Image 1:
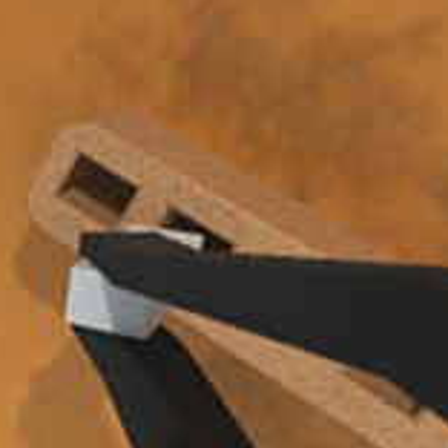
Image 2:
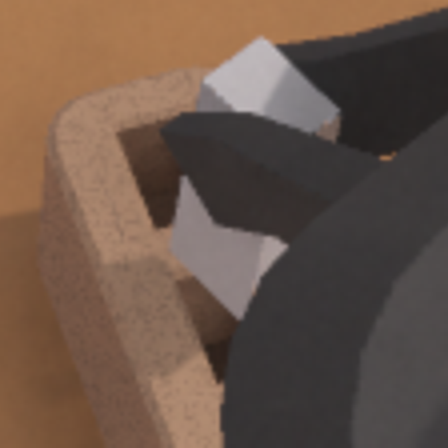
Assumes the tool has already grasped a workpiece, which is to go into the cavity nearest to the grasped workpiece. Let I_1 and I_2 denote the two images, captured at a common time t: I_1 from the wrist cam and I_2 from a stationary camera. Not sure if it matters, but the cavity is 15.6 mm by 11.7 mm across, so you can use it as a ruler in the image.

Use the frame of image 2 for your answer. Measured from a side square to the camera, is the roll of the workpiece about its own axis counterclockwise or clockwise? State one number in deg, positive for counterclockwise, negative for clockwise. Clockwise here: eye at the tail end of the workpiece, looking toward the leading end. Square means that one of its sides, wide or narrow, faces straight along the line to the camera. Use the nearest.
-35.9
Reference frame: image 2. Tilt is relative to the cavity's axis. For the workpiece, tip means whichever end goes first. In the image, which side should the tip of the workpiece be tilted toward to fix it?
Right
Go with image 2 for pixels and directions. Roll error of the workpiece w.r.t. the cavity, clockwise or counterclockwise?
Counterclockwise
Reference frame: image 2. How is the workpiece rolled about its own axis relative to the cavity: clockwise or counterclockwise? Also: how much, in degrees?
Counterclockwise, 23.3 degrees
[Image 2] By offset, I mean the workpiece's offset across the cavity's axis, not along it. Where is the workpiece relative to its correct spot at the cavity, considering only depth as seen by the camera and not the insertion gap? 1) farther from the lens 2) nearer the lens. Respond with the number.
1
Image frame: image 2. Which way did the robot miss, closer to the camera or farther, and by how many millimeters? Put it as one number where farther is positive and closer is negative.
+2.2 mm
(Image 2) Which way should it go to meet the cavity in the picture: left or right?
Right
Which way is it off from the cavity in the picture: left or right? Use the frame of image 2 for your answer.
Left
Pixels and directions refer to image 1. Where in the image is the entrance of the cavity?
[186, 249]
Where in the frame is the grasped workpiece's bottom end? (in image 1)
[164, 253]
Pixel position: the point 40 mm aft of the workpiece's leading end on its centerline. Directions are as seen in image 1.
[107, 302]
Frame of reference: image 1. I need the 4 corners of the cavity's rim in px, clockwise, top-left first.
[168, 208], [233, 247], [203, 290], [141, 251]
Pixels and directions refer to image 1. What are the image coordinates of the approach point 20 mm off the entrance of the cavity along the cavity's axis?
[161, 273]
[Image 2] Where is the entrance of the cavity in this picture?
[239, 316]
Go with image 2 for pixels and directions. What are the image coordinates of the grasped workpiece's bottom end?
[235, 266]
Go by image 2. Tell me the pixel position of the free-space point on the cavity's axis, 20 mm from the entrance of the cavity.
[251, 237]
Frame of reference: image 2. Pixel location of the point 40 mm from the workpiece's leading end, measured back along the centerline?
[271, 96]
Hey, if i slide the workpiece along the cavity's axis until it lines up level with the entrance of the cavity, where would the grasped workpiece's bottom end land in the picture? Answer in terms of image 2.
[230, 300]
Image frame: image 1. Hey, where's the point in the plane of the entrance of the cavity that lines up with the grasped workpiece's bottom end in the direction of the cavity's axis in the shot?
[175, 244]
